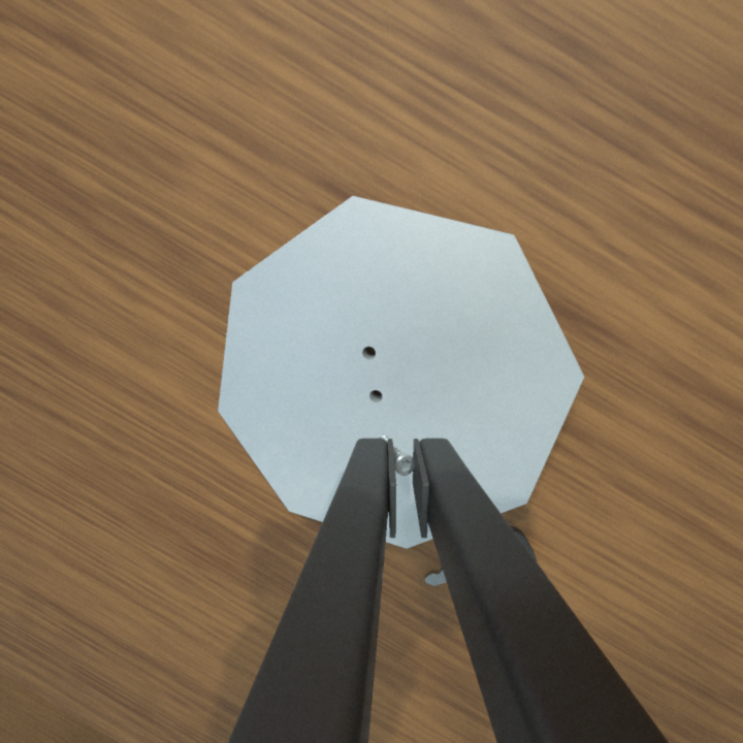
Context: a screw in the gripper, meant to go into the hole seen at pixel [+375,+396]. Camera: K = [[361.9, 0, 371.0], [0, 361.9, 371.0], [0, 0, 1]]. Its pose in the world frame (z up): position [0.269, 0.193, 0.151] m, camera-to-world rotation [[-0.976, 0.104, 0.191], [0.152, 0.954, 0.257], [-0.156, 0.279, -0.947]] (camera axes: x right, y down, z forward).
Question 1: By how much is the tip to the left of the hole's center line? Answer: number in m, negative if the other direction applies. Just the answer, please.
-0.0076

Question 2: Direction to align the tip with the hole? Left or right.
Left

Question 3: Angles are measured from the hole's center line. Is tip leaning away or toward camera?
away

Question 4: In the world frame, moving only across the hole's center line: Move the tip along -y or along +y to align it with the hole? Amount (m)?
-y, 0.0078 m

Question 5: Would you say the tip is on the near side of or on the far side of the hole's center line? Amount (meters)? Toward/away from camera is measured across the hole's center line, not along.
Far side, 0.0050 m

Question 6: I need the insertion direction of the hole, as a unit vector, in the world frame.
[0.00, 0.00, -1.00]

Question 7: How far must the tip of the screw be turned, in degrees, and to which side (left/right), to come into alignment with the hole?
19.9 degrees, right

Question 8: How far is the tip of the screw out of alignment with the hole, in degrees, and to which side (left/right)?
19.9 degrees, left

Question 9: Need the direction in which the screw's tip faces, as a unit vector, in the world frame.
[0.42, 0.09, -0.90]

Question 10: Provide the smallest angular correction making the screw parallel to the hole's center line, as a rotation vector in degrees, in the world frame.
[-5, 25, 0]

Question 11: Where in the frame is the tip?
(382, 440)

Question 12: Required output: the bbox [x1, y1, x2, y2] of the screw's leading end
[376, 434, 387, 445]

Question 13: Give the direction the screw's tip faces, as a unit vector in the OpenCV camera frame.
[-0.26, -0.13, 0.96]

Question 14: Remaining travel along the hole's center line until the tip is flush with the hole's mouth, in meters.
0.0242 m

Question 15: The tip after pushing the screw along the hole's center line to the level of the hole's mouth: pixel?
(389, 413)

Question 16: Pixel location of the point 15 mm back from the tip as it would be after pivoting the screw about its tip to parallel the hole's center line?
(375, 462)
